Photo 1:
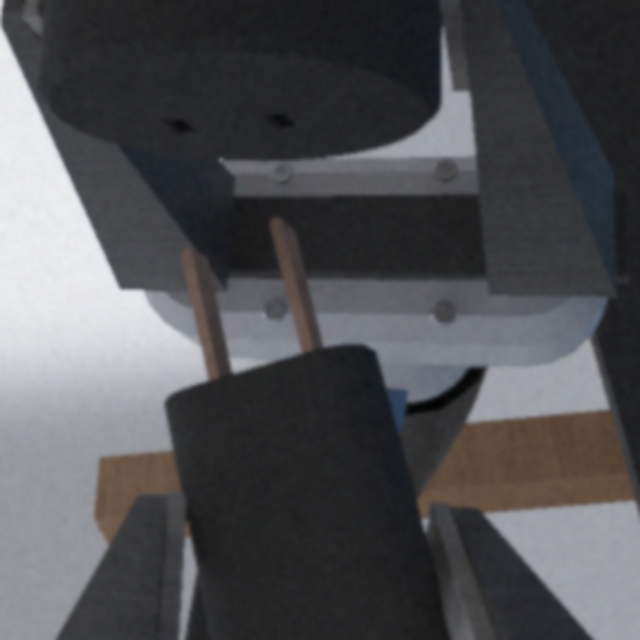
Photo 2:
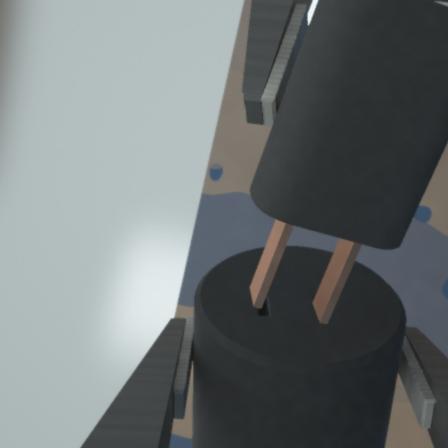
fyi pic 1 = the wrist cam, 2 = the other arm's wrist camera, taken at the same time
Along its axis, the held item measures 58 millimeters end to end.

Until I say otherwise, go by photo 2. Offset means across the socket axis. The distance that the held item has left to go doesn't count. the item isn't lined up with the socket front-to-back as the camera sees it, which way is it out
forward, toward the camera

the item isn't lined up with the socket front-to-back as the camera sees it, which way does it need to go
back, away from the camera

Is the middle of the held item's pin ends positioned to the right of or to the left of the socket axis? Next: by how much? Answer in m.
left, 0.001 m

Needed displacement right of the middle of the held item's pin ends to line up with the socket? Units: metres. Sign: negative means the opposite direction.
0.001

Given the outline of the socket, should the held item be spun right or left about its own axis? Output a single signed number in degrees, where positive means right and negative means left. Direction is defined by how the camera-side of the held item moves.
-2.4

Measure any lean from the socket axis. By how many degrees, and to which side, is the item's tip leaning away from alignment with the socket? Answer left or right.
15.6 degrees, left

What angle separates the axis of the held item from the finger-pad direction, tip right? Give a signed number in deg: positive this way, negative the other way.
-14.4

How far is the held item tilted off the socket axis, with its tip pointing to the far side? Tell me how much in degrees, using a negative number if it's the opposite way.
-6.1

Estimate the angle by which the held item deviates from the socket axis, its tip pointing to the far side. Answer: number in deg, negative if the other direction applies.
-6.1

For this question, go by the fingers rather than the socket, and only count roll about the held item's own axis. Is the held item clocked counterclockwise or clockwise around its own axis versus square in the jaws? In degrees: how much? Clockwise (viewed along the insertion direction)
counterclockwise, 22.3°
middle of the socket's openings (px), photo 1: (231, 125)
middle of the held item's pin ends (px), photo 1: (236, 238)
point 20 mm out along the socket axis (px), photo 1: (225, 289)
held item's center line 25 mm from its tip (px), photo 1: (280, 423)
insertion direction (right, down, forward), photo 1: [0.04, -0.98, 0.21]
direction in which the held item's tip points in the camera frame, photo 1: [-0.21, -0.92, 0.34]
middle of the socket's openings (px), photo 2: (292, 305)
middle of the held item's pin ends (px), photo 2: (287, 307)
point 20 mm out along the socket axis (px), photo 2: (299, 223)
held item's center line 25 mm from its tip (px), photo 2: (336, 185)
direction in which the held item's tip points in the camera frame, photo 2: [-0.32, 0.90, 0.28]
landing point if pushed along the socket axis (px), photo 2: (283, 355)
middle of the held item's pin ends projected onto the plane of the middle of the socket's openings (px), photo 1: (239, 158)

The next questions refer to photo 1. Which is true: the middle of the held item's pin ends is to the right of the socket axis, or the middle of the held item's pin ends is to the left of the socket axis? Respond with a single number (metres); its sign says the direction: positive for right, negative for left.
0.001

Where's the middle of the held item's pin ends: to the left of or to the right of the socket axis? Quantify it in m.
right, 0.001 m
